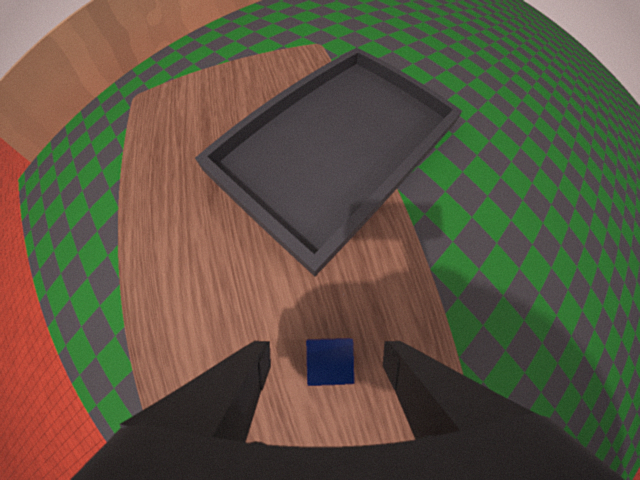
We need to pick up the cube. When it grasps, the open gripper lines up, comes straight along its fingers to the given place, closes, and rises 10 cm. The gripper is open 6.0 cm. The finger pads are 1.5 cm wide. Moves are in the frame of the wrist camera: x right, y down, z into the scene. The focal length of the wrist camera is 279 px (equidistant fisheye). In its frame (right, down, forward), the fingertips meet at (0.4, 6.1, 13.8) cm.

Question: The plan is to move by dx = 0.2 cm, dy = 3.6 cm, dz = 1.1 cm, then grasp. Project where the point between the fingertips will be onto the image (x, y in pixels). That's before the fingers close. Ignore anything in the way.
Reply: (329, 399)

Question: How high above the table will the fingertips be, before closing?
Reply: 0.7 cm

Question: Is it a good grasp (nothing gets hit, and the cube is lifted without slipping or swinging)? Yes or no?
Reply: No

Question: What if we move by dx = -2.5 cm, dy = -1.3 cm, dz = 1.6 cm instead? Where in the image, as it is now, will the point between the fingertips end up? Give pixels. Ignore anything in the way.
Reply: (283, 323)

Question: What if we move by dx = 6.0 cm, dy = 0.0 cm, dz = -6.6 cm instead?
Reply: (499, 409)

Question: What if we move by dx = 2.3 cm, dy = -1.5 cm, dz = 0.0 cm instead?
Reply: (371, 328)
